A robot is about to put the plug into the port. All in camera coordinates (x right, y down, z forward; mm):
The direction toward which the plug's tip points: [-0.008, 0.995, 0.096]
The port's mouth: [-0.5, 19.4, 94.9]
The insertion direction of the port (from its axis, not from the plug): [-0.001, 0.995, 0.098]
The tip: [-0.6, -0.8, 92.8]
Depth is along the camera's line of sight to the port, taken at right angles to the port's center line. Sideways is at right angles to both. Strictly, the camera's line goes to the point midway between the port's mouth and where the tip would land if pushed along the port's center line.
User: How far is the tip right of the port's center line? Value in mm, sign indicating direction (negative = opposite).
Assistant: 0
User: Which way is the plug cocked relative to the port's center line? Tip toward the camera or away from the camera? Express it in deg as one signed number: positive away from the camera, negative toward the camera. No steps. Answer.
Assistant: 0
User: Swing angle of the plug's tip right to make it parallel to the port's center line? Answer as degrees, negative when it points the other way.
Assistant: 0
